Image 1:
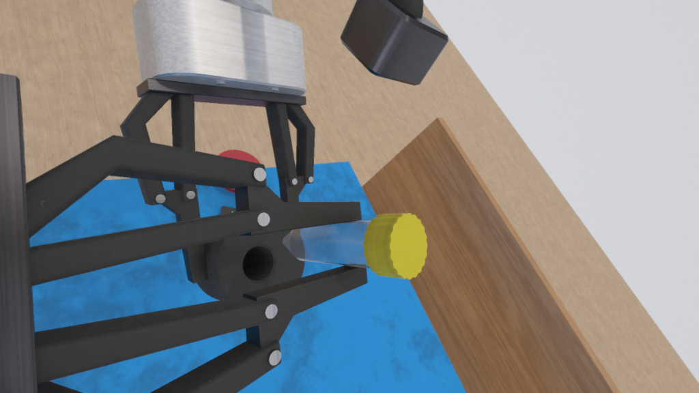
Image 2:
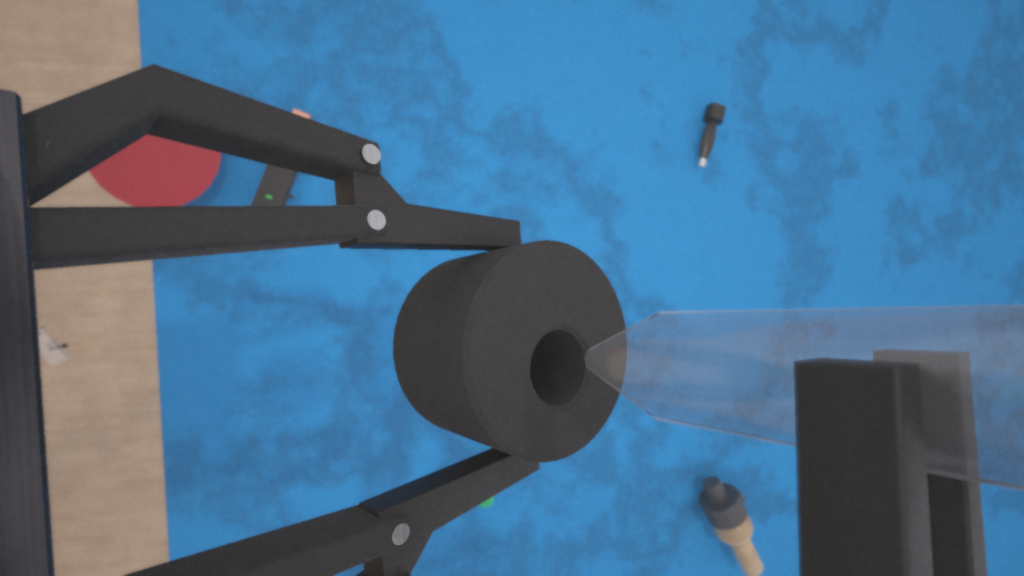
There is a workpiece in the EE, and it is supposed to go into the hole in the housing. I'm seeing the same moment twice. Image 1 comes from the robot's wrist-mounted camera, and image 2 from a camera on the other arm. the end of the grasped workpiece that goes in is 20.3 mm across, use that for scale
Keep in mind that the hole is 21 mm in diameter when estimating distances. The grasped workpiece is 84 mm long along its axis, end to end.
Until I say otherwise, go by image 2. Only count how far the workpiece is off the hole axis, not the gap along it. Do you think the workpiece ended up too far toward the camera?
Yes
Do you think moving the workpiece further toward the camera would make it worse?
Yes
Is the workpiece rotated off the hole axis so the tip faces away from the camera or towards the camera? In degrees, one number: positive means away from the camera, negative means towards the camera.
-1
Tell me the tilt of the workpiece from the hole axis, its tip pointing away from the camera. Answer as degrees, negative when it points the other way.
-1
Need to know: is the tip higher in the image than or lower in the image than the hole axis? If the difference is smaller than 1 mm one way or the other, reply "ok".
higher
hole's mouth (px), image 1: (259, 263)
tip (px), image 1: (286, 240)
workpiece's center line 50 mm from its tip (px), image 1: (347, 243)
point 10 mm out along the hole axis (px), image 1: (268, 264)
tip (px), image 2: (592, 359)
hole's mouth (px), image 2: (562, 368)
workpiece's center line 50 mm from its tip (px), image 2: (876, 383)
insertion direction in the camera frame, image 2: [-0.61, 0.06, 0.79]
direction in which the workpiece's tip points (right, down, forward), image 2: [-0.62, 0.06, 0.78]
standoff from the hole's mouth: 23.6 mm
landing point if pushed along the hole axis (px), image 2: (524, 353)
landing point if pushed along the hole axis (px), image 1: (264, 240)
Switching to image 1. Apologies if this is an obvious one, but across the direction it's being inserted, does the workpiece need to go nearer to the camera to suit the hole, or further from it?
nearer
